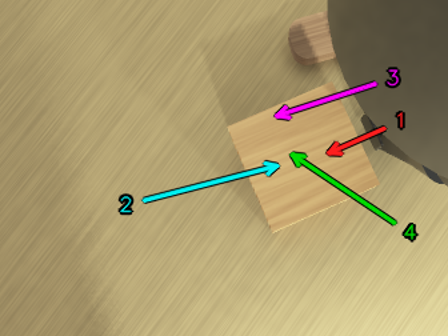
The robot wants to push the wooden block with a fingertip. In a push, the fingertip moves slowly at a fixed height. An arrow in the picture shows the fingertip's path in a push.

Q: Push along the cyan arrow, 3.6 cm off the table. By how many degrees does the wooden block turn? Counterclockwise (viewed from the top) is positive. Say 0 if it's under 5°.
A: 0
